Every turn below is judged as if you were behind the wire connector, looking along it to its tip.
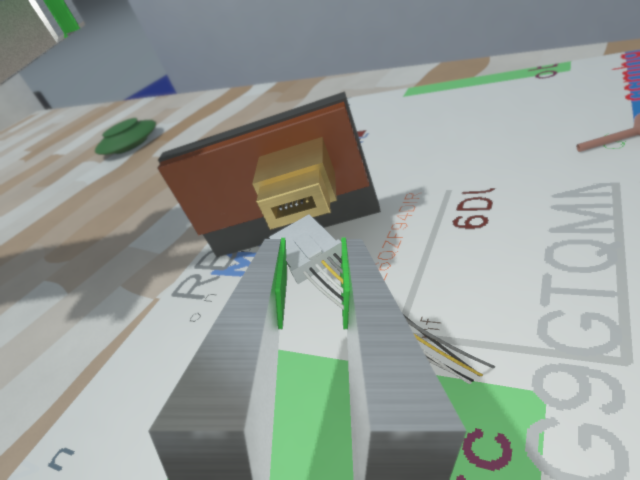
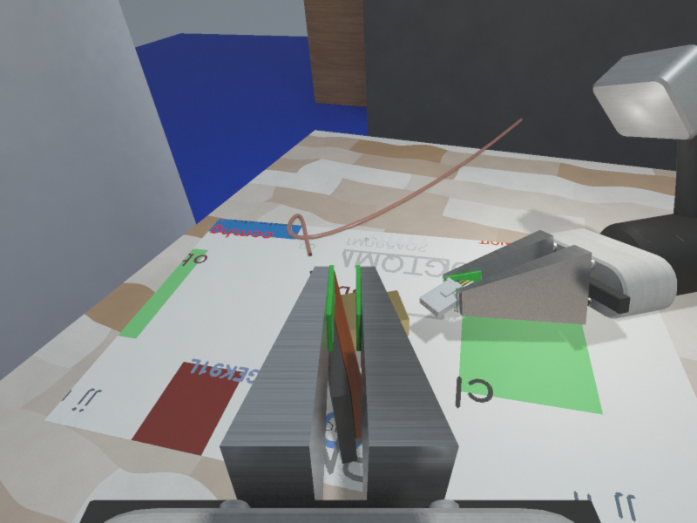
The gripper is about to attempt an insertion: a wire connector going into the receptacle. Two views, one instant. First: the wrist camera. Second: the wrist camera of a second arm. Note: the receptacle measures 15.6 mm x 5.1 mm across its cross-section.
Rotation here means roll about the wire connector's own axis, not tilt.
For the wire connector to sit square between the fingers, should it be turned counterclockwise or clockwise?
clockwise
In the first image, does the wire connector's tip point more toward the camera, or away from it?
away
